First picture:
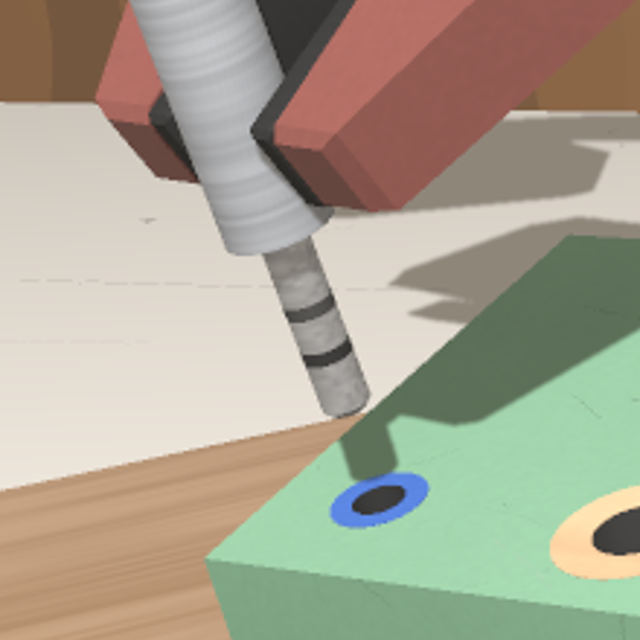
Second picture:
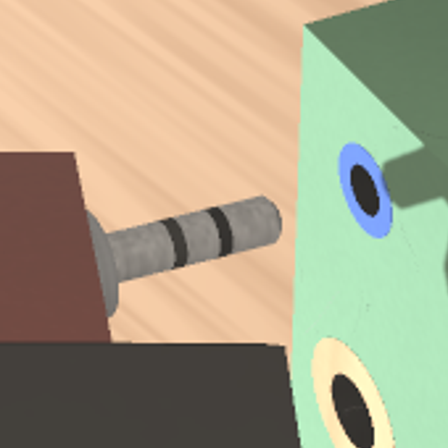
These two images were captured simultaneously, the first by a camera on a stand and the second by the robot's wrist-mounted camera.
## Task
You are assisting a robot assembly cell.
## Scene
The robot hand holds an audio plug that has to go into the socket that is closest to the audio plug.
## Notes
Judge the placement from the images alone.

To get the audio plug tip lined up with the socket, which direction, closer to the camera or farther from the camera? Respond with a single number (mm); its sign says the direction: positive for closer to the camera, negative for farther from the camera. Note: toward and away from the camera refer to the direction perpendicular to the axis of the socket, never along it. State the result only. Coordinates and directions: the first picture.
-0.1
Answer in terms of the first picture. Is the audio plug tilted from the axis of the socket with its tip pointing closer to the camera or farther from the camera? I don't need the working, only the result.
Closer
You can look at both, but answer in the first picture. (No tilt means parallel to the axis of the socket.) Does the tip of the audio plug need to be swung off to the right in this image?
No.
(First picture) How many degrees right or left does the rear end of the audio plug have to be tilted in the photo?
3° right.
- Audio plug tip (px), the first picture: (349, 409)
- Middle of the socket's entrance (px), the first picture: (379, 500)
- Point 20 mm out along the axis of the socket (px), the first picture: (296, 245)
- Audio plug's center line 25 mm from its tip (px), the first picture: (223, 81)
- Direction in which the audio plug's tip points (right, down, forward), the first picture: [0.34, 0.88, 0.34]
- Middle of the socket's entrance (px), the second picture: (365, 190)
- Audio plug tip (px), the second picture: (273, 218)
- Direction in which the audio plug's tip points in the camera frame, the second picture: [0.94, -0.18, 0.29]
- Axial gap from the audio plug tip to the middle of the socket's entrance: 7.3 mm
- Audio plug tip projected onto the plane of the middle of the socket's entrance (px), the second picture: (364, 189)
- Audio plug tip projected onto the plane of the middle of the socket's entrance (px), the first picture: (378, 500)
